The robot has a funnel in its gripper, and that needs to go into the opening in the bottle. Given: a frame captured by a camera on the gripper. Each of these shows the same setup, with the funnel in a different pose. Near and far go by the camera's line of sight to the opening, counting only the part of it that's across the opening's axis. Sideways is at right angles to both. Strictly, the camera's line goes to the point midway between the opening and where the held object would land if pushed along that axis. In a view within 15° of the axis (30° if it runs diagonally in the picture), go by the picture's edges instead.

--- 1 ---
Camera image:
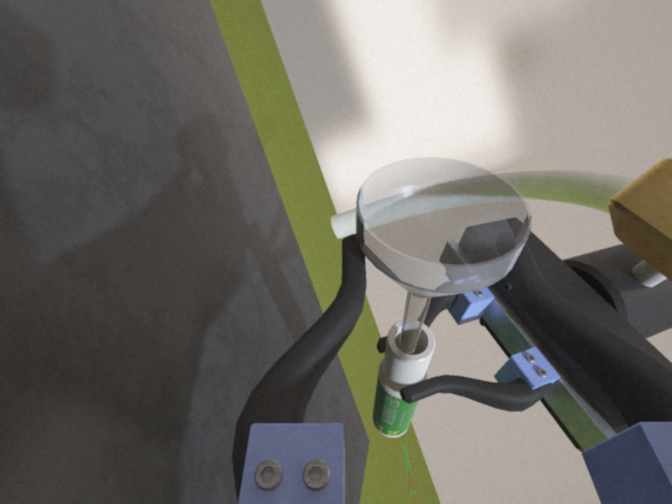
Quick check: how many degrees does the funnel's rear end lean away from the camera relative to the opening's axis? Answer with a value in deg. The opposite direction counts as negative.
1
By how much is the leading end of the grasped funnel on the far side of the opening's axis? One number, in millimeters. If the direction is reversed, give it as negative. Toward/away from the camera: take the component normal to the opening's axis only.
-4
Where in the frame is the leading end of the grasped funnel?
(407, 346)
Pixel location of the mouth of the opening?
(411, 339)
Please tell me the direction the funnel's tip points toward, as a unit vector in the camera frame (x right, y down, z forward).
[0.01, 0.68, 0.73]

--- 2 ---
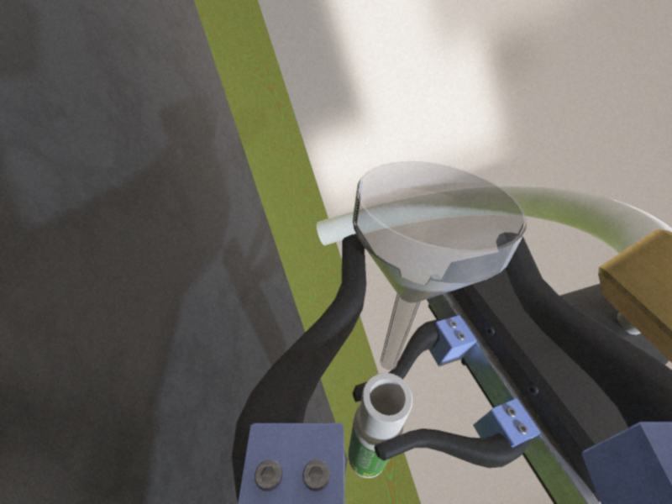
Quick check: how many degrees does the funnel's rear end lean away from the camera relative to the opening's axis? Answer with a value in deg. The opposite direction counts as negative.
10
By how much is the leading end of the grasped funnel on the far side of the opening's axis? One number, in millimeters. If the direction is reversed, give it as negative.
10
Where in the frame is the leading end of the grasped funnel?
(388, 362)
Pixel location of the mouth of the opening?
(387, 396)
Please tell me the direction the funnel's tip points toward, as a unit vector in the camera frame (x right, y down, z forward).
[-0.10, 0.76, 0.64]

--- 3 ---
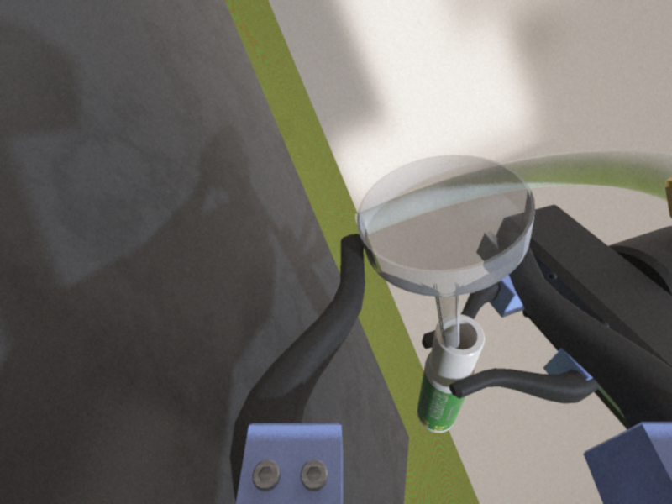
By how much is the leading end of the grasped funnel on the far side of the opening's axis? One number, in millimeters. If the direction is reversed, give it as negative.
-6
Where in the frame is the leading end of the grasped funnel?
(450, 342)
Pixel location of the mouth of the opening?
(459, 333)
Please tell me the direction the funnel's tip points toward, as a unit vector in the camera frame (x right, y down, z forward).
[0.26, 0.64, 0.72]

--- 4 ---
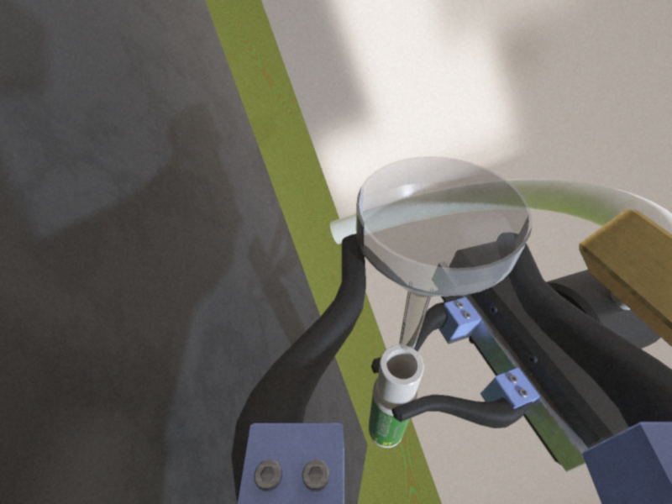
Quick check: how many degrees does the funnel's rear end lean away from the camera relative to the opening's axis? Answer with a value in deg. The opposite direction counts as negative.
0
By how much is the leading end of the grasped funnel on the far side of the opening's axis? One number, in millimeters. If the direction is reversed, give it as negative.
0
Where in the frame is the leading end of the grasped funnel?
(407, 343)
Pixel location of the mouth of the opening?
(401, 364)
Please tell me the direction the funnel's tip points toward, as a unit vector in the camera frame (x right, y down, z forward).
[0.02, 0.66, 0.75]

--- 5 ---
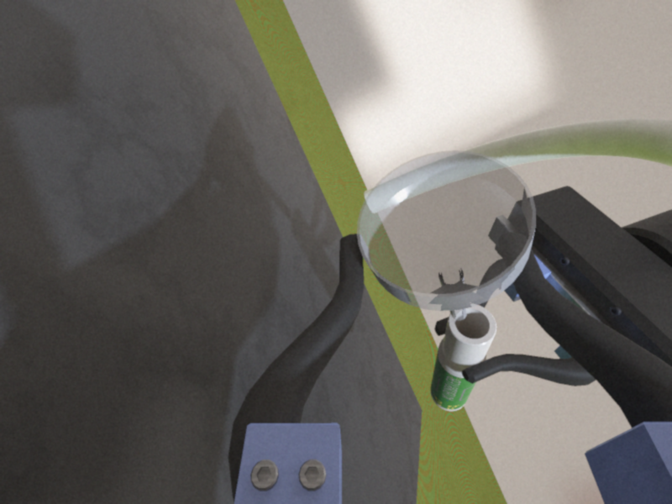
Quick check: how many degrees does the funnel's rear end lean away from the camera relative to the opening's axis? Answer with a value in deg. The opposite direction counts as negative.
-12
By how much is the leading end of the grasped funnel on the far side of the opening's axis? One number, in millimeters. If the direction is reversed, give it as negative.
1
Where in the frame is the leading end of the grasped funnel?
(458, 313)
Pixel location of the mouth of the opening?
(472, 323)
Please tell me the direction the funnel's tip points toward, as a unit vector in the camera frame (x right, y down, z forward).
[0.33, 0.46, 0.82]

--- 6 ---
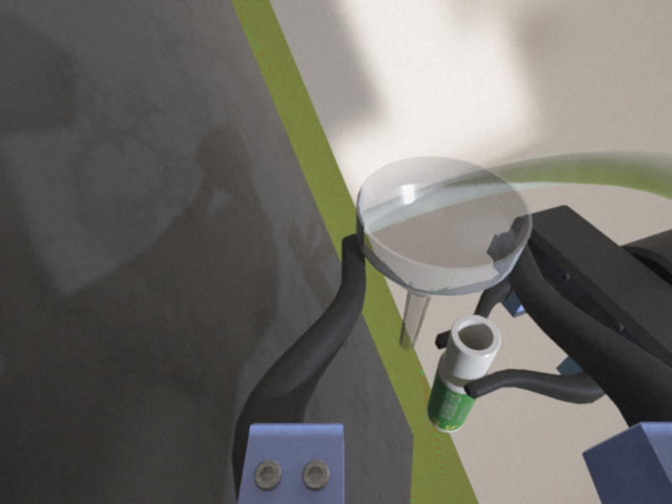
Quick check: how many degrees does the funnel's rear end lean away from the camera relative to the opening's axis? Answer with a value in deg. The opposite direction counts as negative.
2
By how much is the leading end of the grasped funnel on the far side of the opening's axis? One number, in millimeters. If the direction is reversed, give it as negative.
-14
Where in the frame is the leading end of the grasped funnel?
(407, 343)
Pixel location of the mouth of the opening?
(475, 334)
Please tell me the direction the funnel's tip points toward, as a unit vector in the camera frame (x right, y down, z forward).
[0.02, 0.66, 0.75]

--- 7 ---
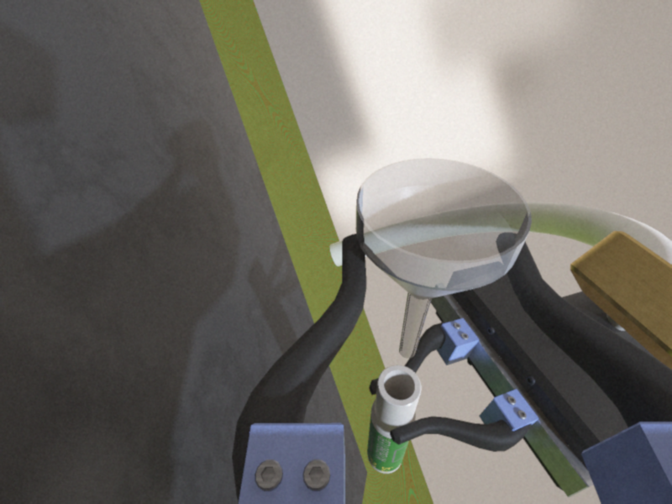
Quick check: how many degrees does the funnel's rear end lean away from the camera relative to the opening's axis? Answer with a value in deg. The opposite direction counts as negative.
0
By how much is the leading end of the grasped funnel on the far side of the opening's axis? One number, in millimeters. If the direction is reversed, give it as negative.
2
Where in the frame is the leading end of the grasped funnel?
(407, 351)
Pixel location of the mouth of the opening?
(399, 384)
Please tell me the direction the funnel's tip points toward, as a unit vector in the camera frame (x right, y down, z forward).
[0.01, 0.70, 0.71]
